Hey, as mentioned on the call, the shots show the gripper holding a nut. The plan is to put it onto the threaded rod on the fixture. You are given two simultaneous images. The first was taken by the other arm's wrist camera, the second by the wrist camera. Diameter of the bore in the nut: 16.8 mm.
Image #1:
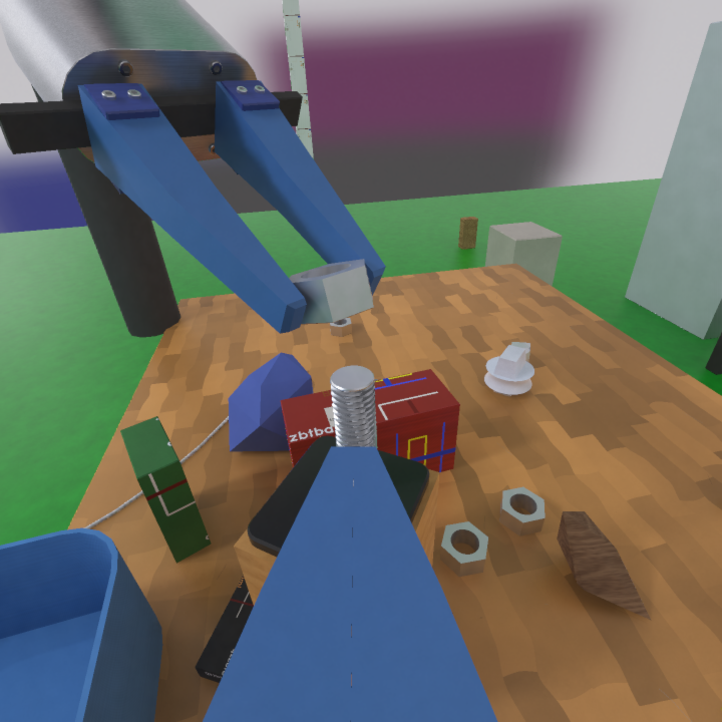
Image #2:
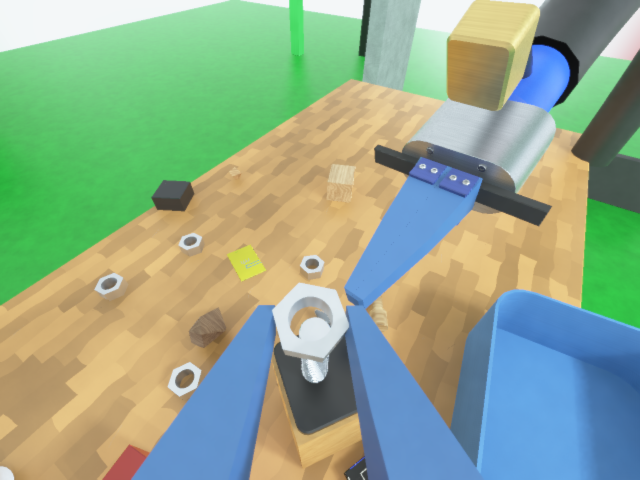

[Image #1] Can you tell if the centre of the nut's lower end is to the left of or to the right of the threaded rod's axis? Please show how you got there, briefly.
Lower end at (335, 310), threaded rod at (352, 376)
Gap along the axis ≈ 21.8 mm
Pushed straight on, it lands at (340, 365)
Its miss has a component of 10.8 px to the left
Scale that way ≈ 2.81 px/mm
Offset = 10.8 / 2.81 = 3.8 mm
So: left
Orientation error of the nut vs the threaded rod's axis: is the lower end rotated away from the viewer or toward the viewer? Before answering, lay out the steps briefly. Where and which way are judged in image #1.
If it were straight, the nut would be seen about 65° from end-on
It's seen about 76° from end-on
Its back end leans 76 - 65 = 11° away from the viewer, so its lower end points toward the viewer
So: toward
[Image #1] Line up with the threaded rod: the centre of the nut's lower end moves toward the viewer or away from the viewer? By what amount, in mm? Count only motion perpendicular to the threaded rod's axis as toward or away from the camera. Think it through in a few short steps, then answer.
Image #1: lower end at (335, 310), threaded rod at (352, 376)
Image #2: lower end at (310, 326), threaded rod at (315, 331)
Let g be the gap along the axis, d the offset away from image #1's camera, and s the offset to the right in image #1
s ≈ -3.8 mm
In image #1 it looks 22.5 mm out along the axis: 0.83 g + 0.56 d + 0.01 s = 22.5
In image #2 it looks 1.8 mm out along the axis: 0.44 g - 0.71 d + 0.56 s = 1.8
Solving: g = 21.8 mm, d = 8.0 mm
So: 8.0 mm toward
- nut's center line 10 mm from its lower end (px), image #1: (328, 281)
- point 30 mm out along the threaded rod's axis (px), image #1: (346, 296)
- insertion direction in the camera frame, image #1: [0.04, 0.85, 0.53]
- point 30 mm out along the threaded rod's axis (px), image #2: (315, 297)
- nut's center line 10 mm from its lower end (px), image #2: (310, 320)
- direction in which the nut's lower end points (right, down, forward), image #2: [-0.02, 0.47, 0.88]
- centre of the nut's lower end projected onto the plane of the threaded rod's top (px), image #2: (310, 348)
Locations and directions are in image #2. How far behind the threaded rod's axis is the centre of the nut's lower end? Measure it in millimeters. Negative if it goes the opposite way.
-8.6
